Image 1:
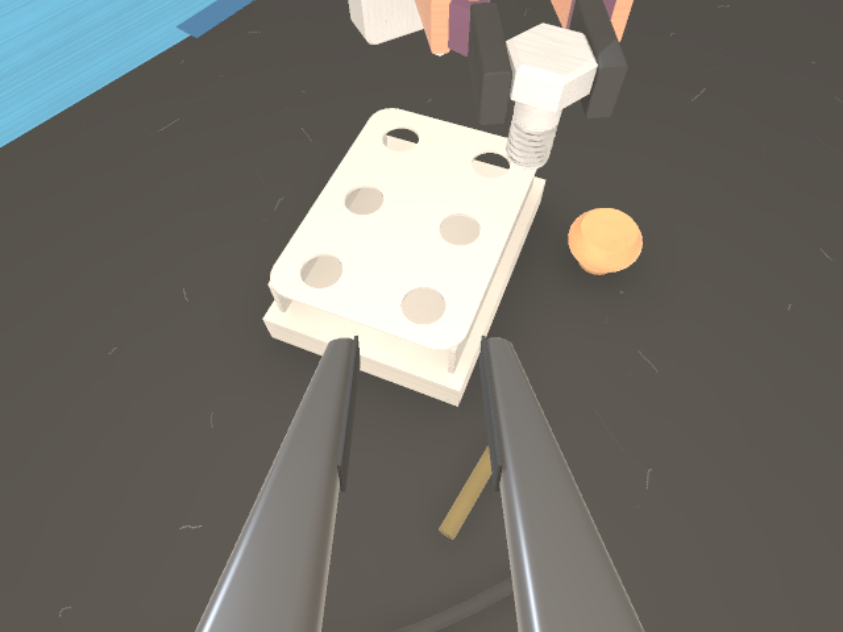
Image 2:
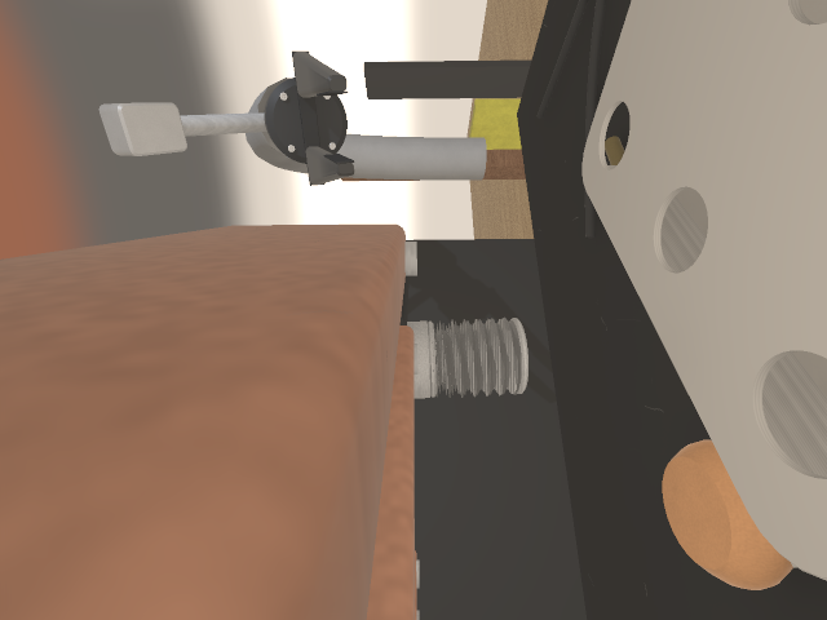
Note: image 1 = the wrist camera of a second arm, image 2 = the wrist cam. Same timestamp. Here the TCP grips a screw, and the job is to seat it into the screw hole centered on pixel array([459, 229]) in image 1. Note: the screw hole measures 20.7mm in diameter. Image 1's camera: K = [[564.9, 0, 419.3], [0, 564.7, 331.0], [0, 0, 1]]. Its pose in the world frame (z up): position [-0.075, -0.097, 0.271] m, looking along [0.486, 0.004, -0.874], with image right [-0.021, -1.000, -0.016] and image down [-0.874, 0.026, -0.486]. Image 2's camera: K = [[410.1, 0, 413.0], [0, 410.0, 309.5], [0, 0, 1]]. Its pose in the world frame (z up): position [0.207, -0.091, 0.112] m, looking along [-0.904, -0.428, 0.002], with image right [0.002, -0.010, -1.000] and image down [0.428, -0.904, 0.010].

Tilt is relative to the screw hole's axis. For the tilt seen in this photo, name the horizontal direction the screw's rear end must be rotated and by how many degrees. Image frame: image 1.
Left, 2°
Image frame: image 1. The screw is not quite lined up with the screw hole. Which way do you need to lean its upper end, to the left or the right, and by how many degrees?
To the left, 2°
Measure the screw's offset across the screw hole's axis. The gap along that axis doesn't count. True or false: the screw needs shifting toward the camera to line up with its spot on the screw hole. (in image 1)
True
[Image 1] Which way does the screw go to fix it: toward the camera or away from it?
Toward the camera, 15.3 mm.
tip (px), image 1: [526, 155]
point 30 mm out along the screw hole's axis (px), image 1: [462, 187]
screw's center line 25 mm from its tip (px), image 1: [537, 109]
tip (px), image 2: [519, 355]
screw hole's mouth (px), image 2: [677, 230]
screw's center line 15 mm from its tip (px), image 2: [460, 357]
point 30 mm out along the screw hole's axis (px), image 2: [555, 232]
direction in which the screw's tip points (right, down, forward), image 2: [1.00, -0.04, -0.02]
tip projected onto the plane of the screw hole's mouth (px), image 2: [670, 354]
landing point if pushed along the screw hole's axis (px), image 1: [515, 212]
